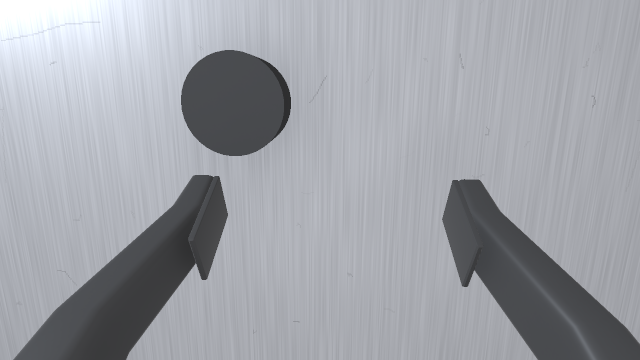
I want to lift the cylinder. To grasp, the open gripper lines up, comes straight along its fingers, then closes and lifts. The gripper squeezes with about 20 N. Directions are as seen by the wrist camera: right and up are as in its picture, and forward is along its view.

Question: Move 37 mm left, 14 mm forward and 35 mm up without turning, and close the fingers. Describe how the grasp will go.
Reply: It's held firmly, and lifts cleanly.

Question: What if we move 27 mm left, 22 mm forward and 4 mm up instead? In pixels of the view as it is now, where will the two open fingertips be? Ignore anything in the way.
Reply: (175, 185) and (366, 188)

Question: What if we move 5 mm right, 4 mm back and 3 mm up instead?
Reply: (233, 187) and (463, 191)
